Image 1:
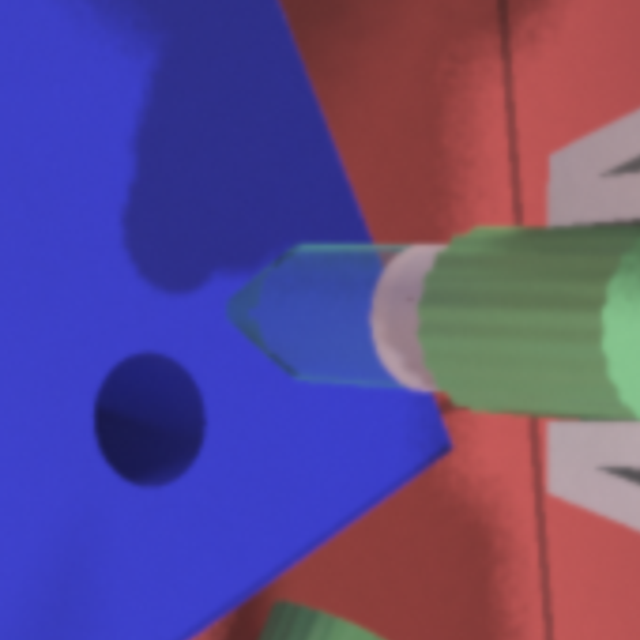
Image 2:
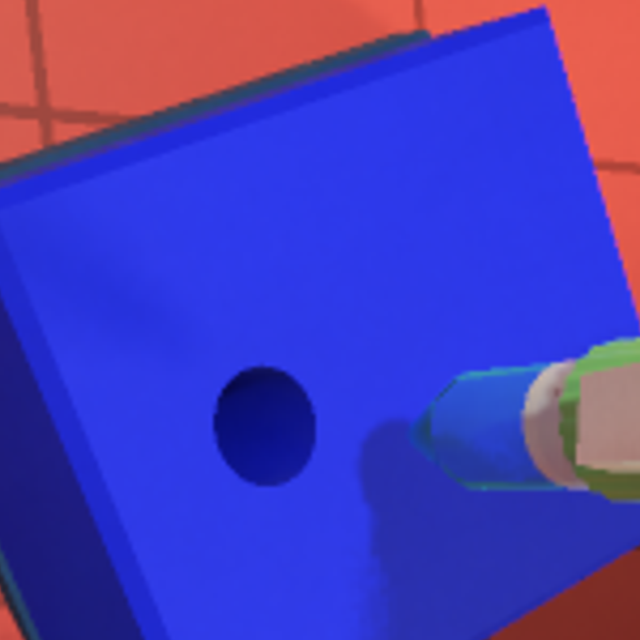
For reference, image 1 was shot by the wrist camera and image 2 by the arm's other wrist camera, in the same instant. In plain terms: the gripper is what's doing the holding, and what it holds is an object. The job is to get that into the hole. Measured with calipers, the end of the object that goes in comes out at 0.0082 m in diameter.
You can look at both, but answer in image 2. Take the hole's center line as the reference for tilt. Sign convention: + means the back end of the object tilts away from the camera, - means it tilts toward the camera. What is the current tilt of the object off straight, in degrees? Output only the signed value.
-3

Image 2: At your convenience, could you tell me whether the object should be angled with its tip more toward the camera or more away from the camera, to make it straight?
Toward

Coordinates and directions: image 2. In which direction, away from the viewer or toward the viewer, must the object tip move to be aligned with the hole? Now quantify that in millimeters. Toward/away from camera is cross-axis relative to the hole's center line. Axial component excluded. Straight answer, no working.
toward, 6.7 mm

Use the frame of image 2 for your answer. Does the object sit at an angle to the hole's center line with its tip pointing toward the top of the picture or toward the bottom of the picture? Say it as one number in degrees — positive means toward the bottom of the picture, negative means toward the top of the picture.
1
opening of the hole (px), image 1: (150, 420)
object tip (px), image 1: (238, 310)
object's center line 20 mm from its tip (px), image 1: (454, 318)
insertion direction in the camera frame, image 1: [-0.72, -0.06, 0.70]
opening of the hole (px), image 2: (266, 426)
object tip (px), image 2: (419, 434)
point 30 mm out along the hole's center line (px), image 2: (535, 411)
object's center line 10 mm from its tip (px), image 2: (502, 429)
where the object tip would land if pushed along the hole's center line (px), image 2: (342, 438)
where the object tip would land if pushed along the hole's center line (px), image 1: (150, 315)
